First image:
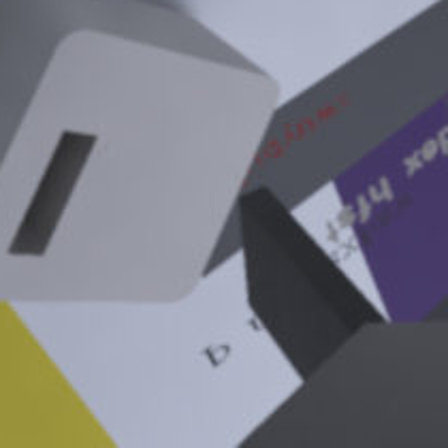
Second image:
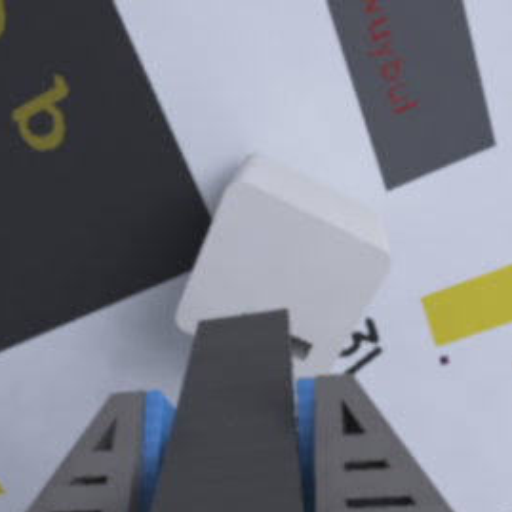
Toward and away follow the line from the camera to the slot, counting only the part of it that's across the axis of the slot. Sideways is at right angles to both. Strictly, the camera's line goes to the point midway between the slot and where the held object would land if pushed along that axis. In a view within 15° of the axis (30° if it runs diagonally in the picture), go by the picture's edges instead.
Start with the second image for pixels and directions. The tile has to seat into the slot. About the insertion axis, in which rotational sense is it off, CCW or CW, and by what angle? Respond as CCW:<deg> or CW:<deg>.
CCW:33

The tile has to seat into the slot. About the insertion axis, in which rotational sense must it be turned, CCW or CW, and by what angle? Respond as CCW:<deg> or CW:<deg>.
CW:33

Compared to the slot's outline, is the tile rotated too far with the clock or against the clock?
against

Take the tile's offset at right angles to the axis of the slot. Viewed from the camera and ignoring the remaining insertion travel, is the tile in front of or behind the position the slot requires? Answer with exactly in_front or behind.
in_front

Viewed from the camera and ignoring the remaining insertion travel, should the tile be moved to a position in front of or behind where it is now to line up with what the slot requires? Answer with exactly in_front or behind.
behind

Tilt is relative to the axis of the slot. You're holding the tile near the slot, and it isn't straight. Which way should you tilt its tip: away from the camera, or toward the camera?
toward

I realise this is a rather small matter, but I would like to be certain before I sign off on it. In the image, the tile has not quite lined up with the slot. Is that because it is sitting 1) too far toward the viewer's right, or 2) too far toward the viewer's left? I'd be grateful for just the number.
2

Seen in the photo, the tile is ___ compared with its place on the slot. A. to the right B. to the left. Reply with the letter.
B

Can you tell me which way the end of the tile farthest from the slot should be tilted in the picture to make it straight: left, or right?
Left
